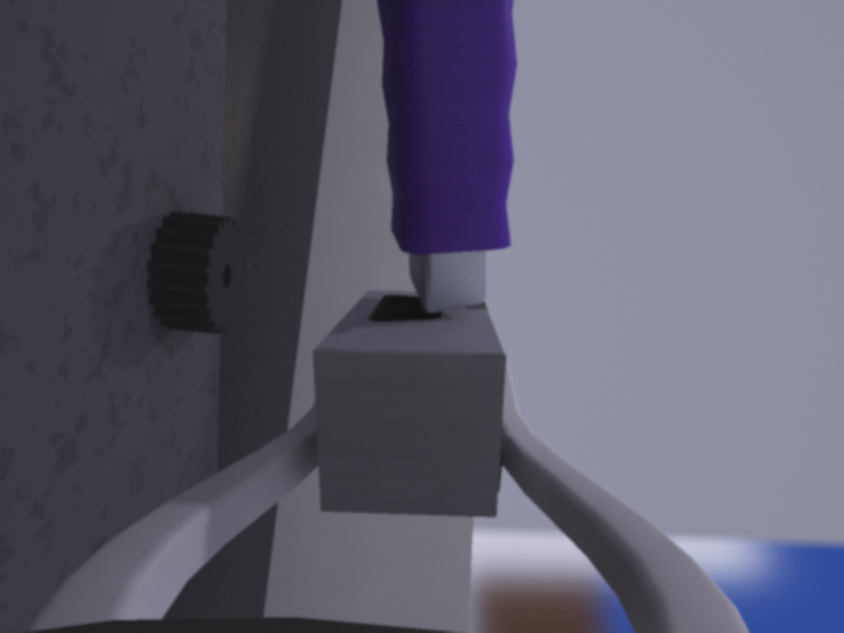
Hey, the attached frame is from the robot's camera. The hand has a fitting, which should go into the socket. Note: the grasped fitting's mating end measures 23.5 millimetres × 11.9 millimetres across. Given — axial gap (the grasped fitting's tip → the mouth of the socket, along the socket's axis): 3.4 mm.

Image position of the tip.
(445, 291)
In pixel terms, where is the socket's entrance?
(409, 307)
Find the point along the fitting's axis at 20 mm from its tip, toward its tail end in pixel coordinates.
(443, 185)
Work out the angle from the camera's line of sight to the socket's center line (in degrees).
77
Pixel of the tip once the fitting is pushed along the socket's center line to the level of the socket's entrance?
(445, 308)
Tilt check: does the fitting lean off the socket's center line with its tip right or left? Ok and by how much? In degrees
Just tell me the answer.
3 degrees right
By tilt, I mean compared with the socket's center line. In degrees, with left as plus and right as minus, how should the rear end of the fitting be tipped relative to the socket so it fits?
-3°
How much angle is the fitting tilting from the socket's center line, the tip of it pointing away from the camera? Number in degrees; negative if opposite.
7
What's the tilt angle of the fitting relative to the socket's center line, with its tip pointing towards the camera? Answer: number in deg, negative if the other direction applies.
-7
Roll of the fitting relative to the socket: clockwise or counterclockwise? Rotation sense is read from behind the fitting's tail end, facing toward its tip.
Counterclockwise
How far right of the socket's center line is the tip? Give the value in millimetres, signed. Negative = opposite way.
7.2
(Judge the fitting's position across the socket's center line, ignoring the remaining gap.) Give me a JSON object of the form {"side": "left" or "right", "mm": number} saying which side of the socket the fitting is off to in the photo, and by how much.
{"side": "right", "mm": 7.2}
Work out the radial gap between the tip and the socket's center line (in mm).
7.3
